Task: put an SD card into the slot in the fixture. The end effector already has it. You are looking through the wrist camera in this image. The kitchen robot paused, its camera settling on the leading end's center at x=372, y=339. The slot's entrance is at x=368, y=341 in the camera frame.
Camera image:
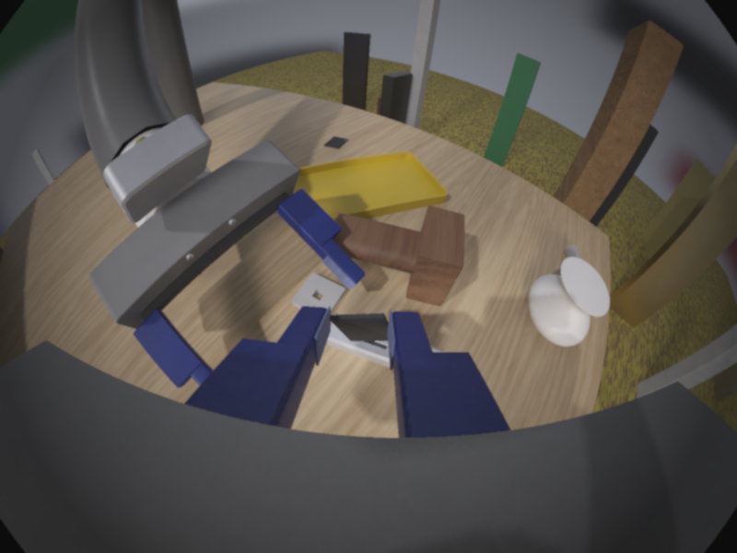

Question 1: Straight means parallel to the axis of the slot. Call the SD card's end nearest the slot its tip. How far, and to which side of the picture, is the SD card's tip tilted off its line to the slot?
14° to the right
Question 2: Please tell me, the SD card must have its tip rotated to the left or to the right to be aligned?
To the left.
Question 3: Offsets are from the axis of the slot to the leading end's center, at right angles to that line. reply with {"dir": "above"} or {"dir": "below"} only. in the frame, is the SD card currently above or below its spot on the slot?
{"dir": "below"}
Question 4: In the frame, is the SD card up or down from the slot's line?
It's down from the line in the frame.
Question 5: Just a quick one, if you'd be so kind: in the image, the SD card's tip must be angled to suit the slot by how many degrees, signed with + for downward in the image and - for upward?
-6°
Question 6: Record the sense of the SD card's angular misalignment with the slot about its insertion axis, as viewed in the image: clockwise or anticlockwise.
anticlockwise
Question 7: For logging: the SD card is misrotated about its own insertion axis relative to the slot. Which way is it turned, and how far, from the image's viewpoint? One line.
counterclockwise 17 degrees
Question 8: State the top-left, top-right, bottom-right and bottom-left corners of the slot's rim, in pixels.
x=350, y=332, x=387, y=345, x=386, y=349, x=349, y=336
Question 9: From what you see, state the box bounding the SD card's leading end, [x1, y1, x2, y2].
[350, 337, 395, 341]
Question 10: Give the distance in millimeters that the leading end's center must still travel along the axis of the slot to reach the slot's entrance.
Hard to tell when looking along the axis: probably 13 to 31 mm. A look from the side would settle it.
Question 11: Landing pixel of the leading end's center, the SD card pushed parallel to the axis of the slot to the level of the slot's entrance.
x=371, y=348
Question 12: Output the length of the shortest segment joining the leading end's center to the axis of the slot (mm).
5.4
